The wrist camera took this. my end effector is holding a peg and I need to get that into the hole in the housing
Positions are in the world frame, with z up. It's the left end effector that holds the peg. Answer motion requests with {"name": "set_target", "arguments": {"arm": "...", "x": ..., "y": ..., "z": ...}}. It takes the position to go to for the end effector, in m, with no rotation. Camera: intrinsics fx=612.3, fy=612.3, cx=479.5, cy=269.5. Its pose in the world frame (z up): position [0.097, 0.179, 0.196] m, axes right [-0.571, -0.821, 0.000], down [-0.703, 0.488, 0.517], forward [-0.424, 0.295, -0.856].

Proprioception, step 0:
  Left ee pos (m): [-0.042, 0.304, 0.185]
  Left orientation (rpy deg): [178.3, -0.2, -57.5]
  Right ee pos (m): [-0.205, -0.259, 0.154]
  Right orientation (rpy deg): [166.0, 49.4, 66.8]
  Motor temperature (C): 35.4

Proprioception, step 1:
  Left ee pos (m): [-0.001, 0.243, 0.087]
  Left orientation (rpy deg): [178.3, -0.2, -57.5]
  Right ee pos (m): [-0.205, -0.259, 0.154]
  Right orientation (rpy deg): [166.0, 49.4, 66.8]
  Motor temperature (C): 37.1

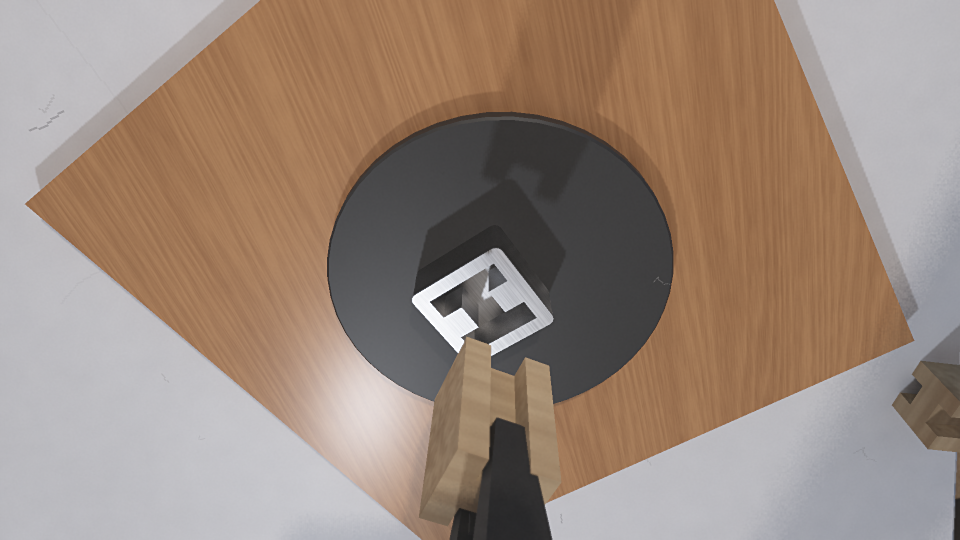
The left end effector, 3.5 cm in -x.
{"name": "set_target", "arguments": {"arm": "left", "x": -0.036, "y": 0.243, "z": 0.087}}
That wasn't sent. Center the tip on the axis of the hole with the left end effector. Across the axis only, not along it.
{"name": "set_target", "arguments": {"arm": "left", "x": 0.002, "y": 0.243, "z": 0.087}}
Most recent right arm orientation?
[166.0, 49.4, 66.8]
